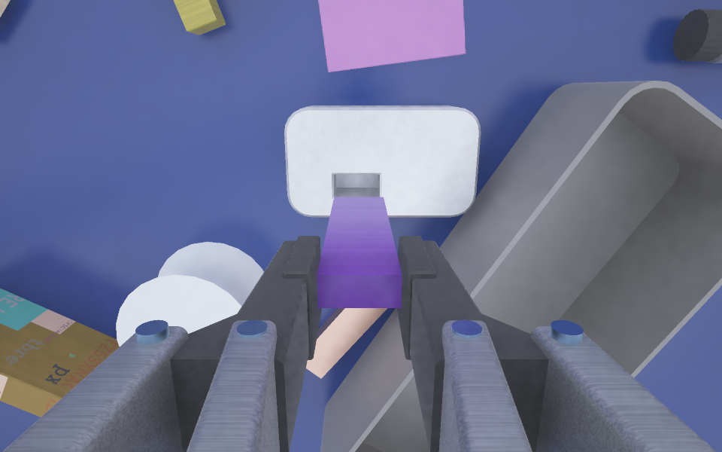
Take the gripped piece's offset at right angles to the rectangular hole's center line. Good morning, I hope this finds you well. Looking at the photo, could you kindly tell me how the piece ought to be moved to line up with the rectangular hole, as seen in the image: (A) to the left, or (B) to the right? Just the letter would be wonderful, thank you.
A
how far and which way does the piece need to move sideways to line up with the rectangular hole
1.0 mm left
